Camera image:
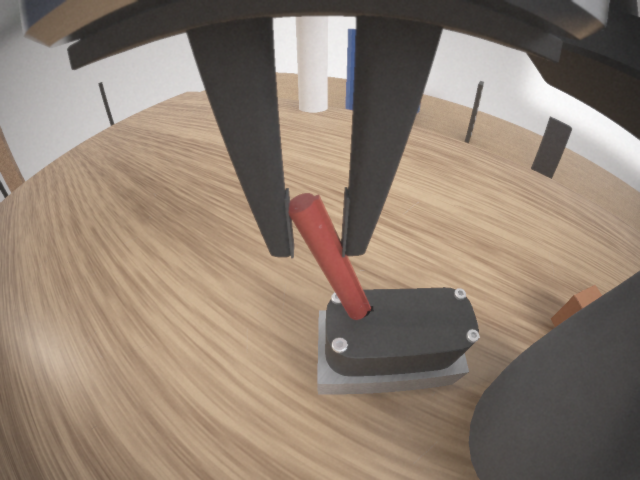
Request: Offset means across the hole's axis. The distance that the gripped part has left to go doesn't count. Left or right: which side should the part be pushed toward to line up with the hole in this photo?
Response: right
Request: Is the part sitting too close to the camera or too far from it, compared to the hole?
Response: Too close
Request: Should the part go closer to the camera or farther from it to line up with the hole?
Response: Farther
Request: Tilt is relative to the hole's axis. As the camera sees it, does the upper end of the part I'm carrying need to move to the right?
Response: Yes
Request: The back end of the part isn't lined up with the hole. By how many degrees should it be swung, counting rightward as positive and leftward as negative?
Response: +20°
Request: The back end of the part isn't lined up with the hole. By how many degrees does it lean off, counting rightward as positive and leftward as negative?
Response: -20°
